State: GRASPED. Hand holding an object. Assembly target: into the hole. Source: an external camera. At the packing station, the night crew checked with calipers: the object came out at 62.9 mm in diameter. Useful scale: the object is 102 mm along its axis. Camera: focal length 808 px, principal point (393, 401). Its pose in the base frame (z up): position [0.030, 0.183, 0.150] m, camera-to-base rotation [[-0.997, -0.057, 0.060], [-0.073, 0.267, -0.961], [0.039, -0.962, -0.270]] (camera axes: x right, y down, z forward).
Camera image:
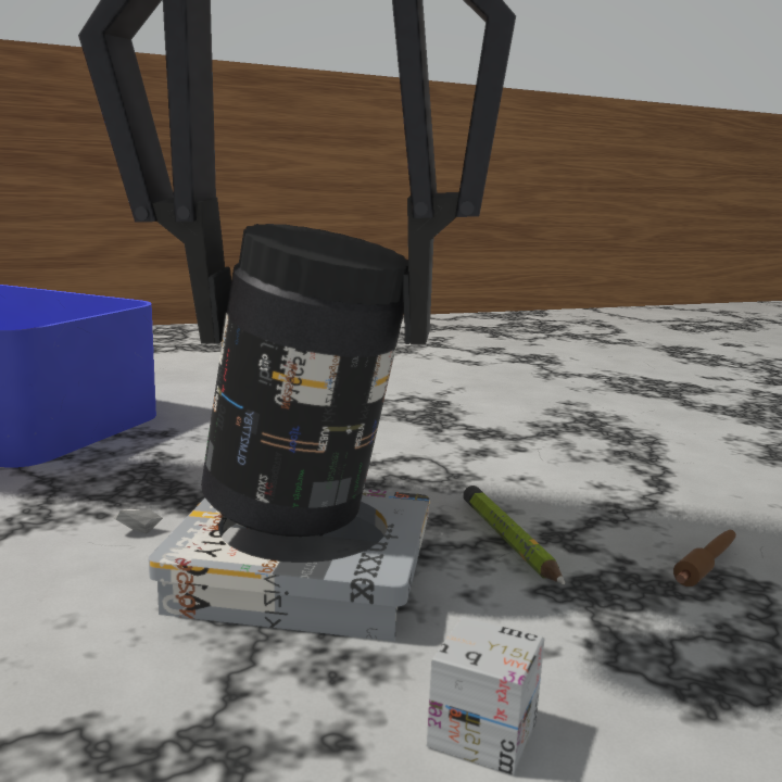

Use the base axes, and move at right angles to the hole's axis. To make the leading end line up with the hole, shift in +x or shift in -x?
-x

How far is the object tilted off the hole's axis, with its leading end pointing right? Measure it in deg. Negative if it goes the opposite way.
-9

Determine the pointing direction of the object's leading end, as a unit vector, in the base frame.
[0.18, -0.07, -0.98]

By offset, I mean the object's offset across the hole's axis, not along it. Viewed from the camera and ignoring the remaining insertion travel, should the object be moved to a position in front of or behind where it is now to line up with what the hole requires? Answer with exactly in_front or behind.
in_front

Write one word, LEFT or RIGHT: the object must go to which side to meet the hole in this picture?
RIGHT

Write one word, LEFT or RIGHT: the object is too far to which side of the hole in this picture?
LEFT

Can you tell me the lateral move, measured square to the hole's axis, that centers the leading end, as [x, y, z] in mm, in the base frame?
[-11.2, 11.5, 0.0]

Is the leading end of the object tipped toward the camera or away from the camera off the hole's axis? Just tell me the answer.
Away

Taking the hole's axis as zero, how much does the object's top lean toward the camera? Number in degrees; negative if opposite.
+6

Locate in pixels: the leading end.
(281, 496)

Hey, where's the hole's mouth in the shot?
(303, 523)

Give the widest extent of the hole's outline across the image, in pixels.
169 px

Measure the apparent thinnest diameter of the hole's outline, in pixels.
70 px

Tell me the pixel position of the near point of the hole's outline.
(304, 562)

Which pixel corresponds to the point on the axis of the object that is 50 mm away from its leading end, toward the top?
(303, 380)

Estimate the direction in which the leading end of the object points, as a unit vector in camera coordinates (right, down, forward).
[-0.21, 0.91, 0.35]

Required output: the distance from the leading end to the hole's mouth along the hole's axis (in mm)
6 mm

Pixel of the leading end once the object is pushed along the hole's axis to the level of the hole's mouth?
(281, 510)
